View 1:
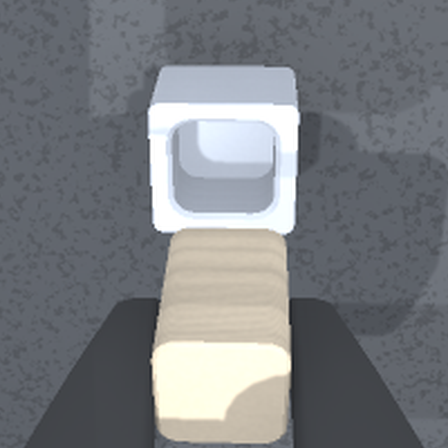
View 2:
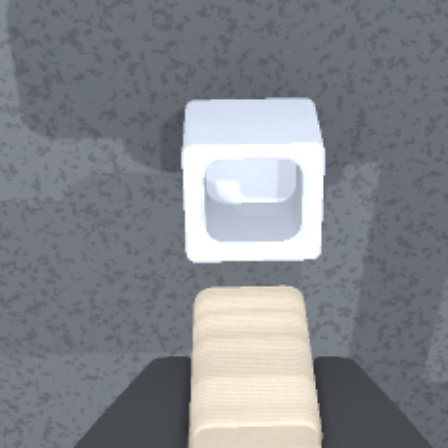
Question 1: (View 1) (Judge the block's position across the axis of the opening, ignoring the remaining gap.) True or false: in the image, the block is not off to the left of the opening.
True
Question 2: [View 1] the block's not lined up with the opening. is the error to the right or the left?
to the right
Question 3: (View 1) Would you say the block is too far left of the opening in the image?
No
